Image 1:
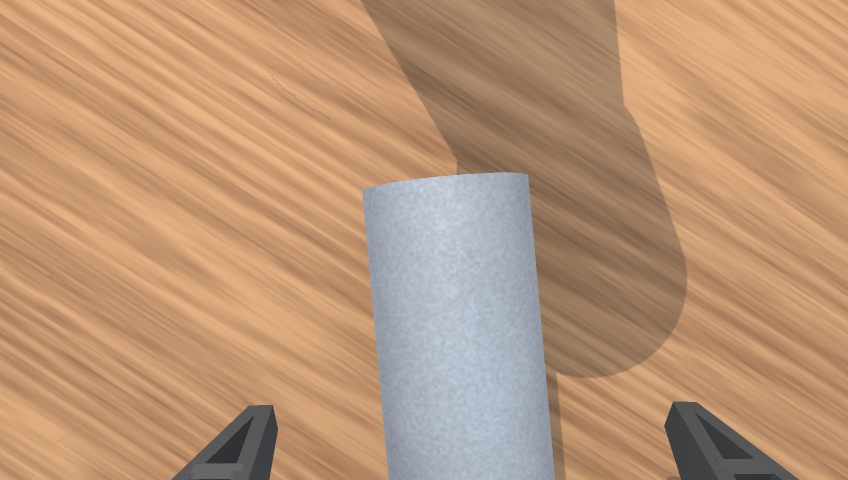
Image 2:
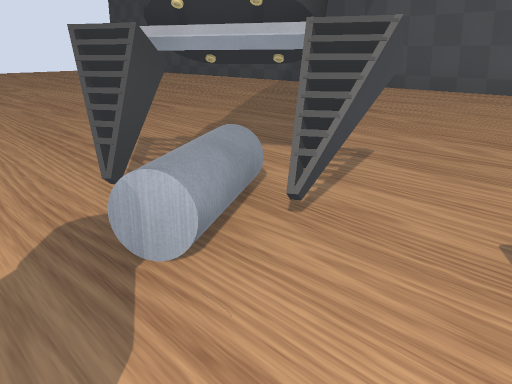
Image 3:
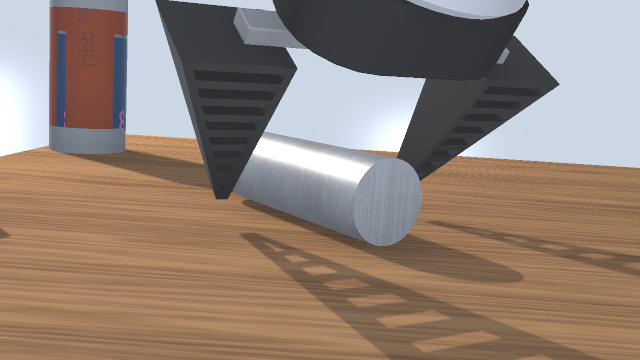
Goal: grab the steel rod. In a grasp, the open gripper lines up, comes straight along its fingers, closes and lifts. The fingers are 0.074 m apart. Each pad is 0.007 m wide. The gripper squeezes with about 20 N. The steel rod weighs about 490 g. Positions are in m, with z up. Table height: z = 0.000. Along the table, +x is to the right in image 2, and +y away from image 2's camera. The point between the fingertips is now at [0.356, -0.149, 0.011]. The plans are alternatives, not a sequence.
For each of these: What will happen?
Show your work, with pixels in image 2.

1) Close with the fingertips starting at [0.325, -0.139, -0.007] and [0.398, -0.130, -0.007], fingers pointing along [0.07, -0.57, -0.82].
Open fingertips: [126, 224] and [299, 215]
Their height above the table: -0.007 m
Way in: a finger hits the table at [295, 195].
Answer: A finger hits the table on the way in.

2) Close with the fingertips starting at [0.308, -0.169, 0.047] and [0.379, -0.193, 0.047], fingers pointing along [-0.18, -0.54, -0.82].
Open fingertips: [40, 105] and [251, 112]
Their height above the table: 0.047 m
Way in: clear.
Between the pads: nothing. They close 0.018 m short of it.
Answer: The fingers miss it, and close on air.

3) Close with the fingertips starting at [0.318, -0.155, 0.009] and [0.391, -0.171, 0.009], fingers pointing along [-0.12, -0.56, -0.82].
Open fingertips: [95, 199] and [287, 210]
Their height above the table: 0.009 m
Way in: clear.
The fingers overlap it by 0.027 m from their tips.
Width at the pads: 0.029 m
Once gripped, the pads press on it head-on.
Weight: about 490 g
Center of mass: [201, 179]
The pads can hold that.
Answer: It's held firmly, and lifts cleanly.

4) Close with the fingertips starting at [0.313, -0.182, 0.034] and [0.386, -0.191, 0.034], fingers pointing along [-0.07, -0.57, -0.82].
Open fingertips: [42, 150] and [276, 154]
Their height above the table: 0.034 m
Way in: clear.
Between the pads: nothing. They close 0.003 m short of it.
Answer: The fingers miss it, and close on air.

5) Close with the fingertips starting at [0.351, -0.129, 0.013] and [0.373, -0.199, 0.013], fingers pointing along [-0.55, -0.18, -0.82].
Open fingertips: [188, 172] and [235, 230]
Their height above the table: 0.013 m
Way in: a finger hits the steel rod at [221, 130].
Answer: A finger hits the steel rod on the way in.
